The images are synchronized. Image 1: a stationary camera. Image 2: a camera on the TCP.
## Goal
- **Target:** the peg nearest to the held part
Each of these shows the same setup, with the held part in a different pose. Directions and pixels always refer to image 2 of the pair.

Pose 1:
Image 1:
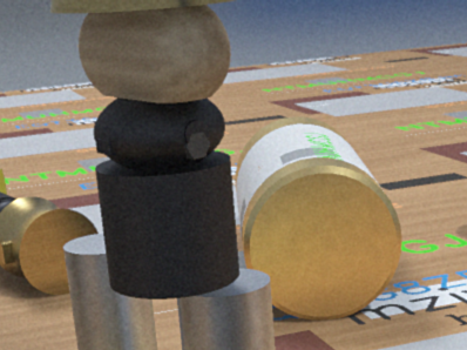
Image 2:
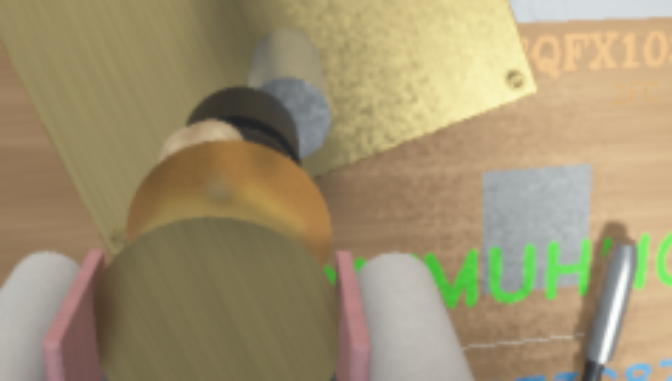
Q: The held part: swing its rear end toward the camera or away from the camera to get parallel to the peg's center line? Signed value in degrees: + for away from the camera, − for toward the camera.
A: 0

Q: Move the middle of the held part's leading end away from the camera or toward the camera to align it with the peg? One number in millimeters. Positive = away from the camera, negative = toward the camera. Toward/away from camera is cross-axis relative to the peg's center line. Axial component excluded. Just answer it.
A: -4.5

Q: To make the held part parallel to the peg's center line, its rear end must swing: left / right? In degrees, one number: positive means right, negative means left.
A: 0

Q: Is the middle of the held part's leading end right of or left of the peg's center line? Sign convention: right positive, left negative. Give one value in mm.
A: -9.5

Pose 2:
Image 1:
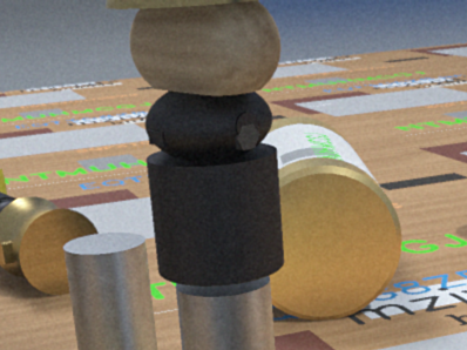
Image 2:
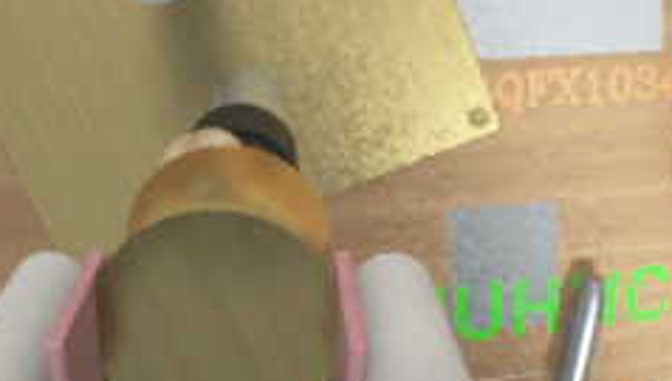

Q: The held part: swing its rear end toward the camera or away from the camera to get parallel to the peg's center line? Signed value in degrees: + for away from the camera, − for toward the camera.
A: 0

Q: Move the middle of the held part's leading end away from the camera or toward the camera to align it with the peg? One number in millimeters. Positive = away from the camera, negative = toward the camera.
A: 0.0

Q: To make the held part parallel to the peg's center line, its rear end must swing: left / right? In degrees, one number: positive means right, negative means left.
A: 0

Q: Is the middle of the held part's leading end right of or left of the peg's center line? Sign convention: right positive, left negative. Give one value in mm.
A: 0.0

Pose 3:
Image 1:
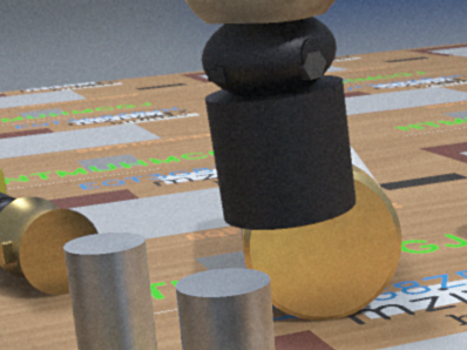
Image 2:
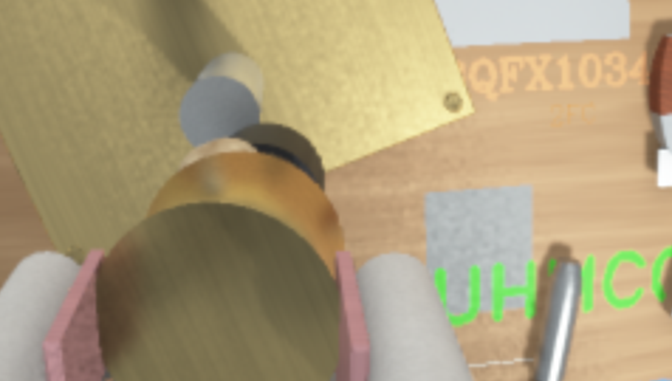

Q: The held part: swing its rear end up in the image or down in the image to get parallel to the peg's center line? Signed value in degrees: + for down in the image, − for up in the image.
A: 0

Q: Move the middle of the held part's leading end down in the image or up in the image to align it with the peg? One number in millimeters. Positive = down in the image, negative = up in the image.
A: -10.9

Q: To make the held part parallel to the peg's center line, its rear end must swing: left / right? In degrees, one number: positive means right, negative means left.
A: 4

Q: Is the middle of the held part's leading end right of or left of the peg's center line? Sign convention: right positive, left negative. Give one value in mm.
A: 11.1

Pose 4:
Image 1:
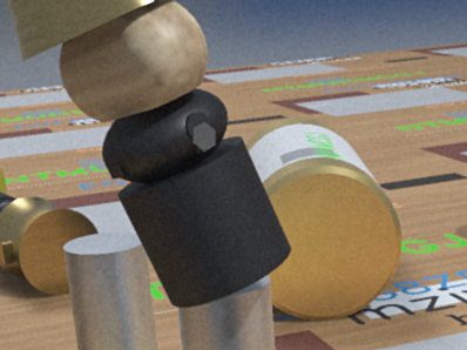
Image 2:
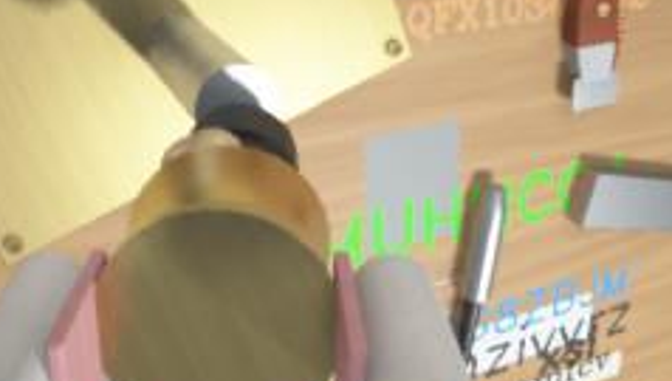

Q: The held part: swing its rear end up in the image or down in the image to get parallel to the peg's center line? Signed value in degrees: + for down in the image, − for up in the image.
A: 6

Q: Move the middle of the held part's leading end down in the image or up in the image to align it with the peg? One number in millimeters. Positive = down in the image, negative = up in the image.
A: -10.1

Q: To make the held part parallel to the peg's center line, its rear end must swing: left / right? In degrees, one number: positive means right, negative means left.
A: 19

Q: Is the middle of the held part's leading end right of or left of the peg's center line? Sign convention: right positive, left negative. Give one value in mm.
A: -0.6
